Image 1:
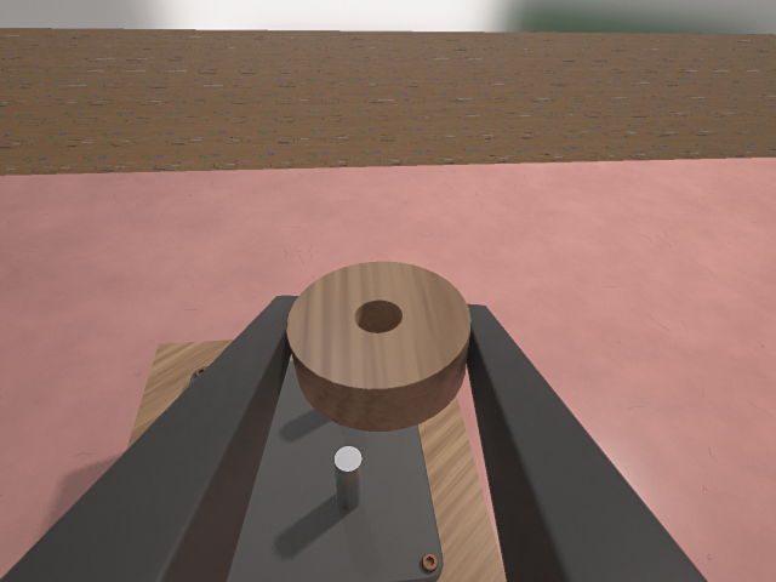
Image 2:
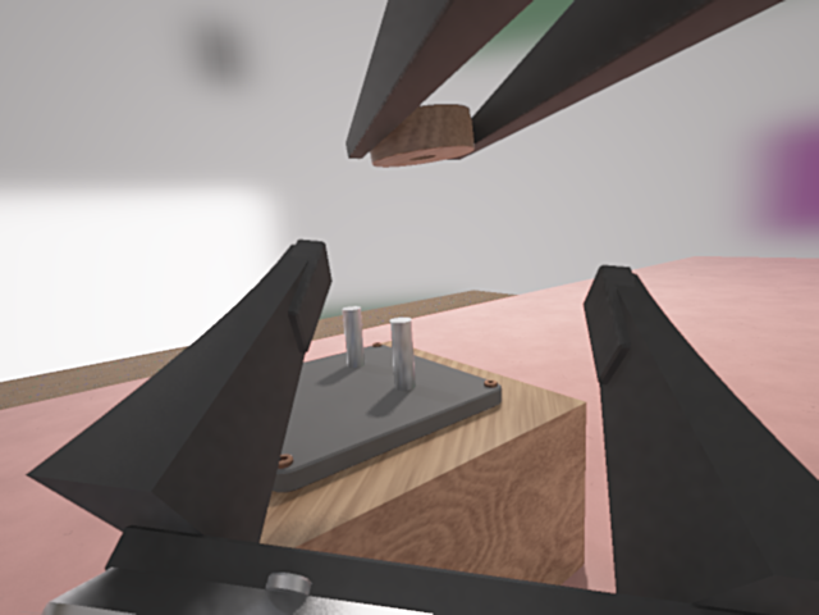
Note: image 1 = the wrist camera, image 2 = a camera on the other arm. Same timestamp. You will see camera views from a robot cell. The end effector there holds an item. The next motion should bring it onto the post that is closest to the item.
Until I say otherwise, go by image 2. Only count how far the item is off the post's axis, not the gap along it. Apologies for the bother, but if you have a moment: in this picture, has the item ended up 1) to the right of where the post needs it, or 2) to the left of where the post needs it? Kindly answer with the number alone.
1
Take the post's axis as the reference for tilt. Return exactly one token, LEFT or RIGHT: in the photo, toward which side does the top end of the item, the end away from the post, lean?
LEFT
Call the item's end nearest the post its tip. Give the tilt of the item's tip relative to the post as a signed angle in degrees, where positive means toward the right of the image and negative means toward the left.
+5°
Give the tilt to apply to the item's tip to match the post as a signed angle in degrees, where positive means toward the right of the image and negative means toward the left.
-5°
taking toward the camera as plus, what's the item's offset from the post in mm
+4.5 mm
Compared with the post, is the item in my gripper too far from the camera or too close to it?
It's too close to the camera.
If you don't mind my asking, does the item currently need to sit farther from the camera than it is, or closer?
farther
